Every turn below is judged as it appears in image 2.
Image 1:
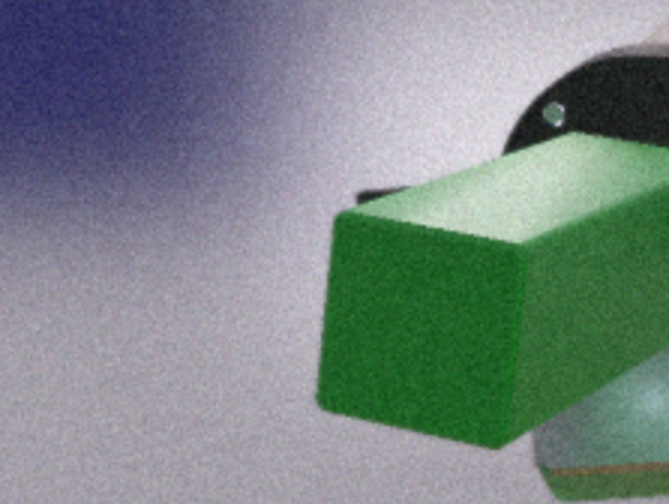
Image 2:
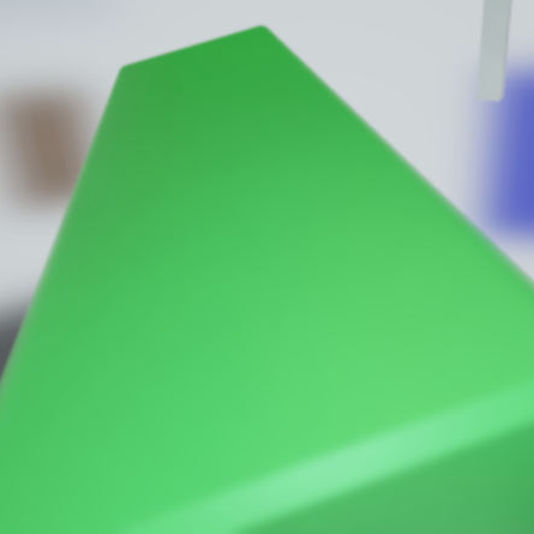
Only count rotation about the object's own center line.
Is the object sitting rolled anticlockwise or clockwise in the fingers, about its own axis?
anticlockwise
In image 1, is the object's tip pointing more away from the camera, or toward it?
toward
